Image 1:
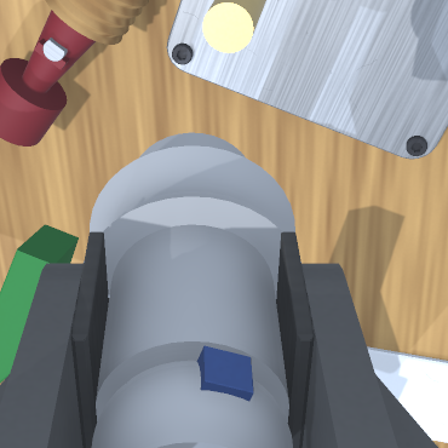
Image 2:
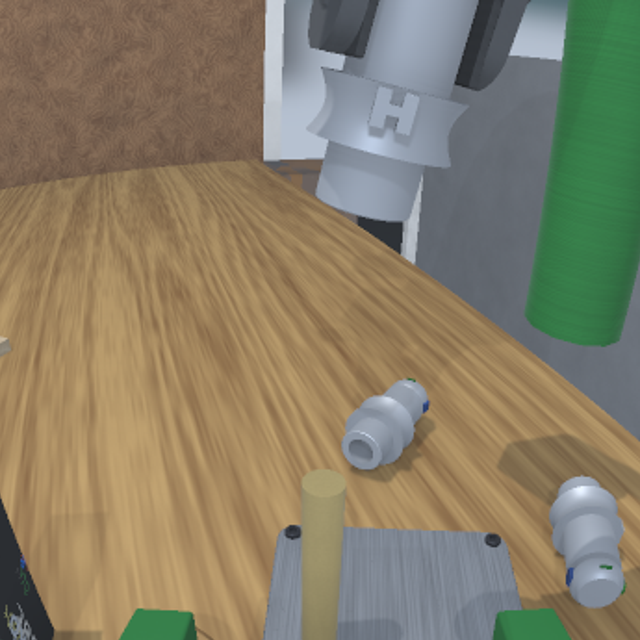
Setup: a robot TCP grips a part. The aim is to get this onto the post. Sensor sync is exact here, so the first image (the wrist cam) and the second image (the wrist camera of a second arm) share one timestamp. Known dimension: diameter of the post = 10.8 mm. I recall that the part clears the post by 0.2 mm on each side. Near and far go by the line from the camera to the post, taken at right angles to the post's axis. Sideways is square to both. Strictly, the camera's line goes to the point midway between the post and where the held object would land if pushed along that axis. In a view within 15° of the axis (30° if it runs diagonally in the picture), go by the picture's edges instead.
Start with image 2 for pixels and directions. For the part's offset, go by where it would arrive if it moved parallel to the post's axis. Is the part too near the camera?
Yes
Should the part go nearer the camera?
No
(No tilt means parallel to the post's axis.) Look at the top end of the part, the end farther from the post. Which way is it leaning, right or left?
Right
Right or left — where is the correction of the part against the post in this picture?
Left
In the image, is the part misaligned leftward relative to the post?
No
